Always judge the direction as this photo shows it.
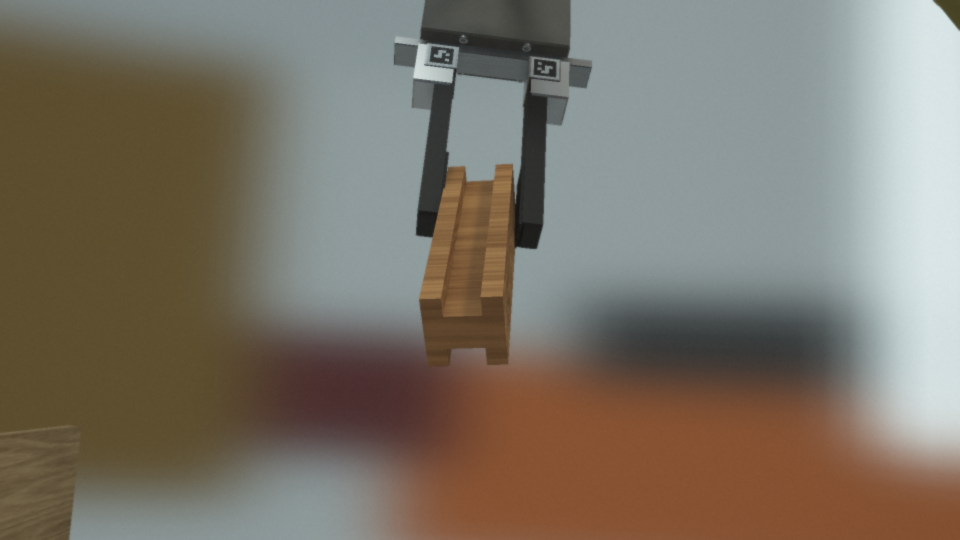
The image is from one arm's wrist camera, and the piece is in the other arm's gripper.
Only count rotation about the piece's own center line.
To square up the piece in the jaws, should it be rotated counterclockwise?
No

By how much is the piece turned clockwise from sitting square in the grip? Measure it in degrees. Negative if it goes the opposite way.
-12
